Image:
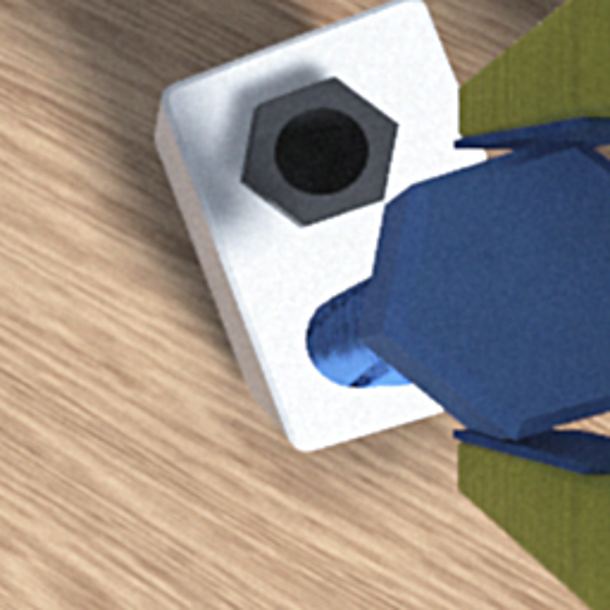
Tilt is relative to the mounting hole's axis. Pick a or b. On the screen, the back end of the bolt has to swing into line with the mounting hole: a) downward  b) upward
a
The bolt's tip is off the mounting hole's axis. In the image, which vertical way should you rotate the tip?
Up
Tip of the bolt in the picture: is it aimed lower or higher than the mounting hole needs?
lower
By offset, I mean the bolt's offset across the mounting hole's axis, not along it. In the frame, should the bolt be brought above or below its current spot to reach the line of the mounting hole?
Above
